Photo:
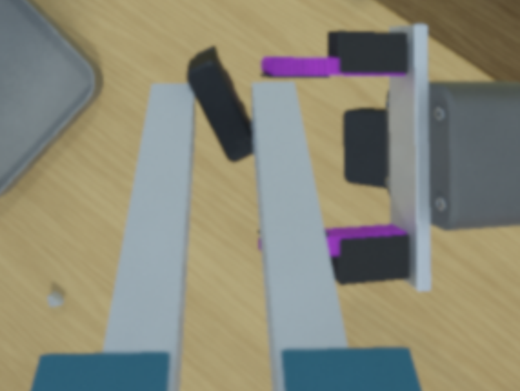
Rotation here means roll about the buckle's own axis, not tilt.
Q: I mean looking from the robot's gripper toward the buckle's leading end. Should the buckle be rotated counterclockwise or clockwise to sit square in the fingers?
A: Clockwise
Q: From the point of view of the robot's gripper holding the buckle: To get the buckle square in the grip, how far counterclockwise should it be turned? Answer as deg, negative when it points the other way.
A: -25
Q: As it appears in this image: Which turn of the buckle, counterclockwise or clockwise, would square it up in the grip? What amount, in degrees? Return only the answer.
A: 25° clockwise
